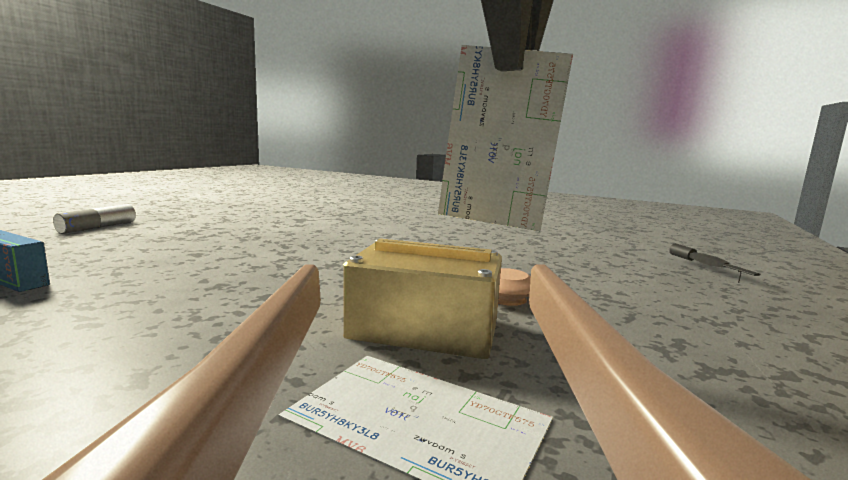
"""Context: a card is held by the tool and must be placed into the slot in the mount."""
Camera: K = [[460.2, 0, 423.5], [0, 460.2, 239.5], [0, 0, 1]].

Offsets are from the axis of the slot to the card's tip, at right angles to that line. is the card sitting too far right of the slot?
yes
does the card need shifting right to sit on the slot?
no
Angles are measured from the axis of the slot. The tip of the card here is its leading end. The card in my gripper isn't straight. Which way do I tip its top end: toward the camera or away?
Toward the camera.
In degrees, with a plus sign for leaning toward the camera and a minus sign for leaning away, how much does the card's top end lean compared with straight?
-3.0°
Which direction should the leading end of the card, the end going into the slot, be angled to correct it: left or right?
right
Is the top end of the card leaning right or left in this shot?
Right.
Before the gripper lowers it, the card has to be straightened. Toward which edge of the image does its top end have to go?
Left
